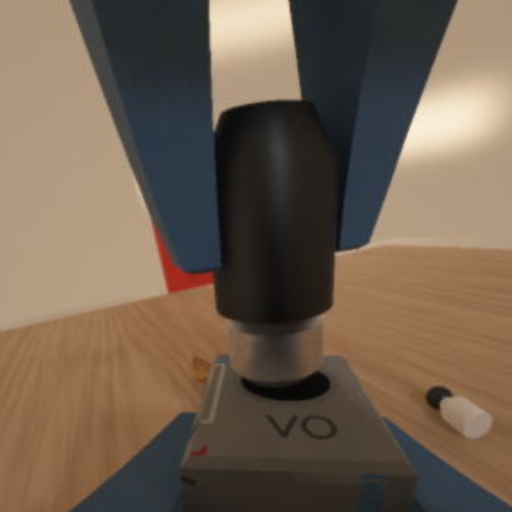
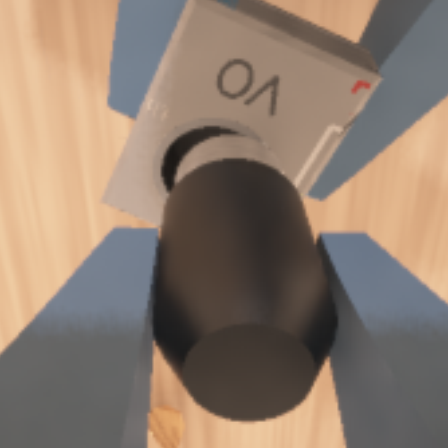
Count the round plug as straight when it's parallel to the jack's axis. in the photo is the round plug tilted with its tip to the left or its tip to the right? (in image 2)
left

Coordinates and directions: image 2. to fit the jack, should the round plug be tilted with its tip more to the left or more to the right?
right

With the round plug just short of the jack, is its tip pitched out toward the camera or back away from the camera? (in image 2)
Back away from the camera

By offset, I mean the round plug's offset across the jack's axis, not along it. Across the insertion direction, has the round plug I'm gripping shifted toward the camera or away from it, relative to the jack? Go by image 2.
It has shifted toward the camera.

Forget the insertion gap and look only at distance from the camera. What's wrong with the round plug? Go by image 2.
Too close to the camera.

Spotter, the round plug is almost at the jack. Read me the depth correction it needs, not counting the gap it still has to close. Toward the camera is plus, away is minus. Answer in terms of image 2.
-2 mm

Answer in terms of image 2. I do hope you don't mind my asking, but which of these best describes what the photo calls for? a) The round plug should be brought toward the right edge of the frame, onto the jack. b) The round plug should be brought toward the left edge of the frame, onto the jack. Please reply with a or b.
b

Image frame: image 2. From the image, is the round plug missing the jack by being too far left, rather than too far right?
No

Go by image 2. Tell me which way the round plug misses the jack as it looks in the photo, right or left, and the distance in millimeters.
Right, 3 millimeters
